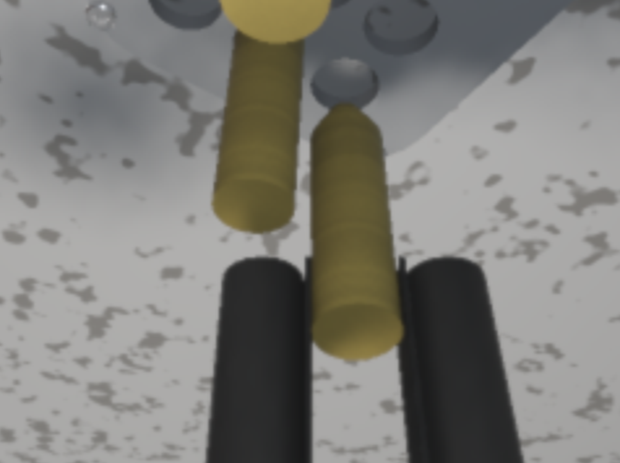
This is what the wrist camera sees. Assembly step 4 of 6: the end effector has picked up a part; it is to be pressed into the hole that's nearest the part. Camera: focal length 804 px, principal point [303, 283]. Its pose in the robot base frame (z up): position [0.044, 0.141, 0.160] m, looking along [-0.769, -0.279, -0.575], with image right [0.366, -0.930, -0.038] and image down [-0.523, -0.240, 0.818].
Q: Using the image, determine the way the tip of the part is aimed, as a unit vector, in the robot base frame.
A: [-0.13, -0.01, -0.99]
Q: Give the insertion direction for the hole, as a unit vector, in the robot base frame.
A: [0.00, 0.00, -1.00]
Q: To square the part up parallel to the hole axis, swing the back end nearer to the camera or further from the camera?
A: Further
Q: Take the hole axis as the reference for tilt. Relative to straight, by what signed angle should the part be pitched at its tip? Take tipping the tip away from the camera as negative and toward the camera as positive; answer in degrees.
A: +7.0°
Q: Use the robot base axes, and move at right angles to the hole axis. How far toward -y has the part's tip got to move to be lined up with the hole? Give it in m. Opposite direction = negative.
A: 0.0003
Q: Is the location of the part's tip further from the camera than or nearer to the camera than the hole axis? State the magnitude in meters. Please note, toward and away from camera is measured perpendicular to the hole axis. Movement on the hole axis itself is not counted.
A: 0.0008 m nearer
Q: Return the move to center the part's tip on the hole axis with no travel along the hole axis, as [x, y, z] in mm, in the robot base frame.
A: [-0.8, -0.3, 0.0]
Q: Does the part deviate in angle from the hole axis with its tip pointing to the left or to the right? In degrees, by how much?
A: 2.4° left
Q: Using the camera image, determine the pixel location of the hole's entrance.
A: [344, 86]
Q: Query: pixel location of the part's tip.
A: [344, 115]
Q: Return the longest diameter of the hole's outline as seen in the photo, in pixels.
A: 69
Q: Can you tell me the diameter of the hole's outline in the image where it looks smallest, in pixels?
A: 53
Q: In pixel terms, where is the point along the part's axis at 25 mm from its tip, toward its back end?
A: [349, 205]
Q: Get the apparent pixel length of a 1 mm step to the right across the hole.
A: 5.1
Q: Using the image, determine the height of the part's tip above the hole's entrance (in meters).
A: 0.0092
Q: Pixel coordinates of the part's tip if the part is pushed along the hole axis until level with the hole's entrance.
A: [345, 83]
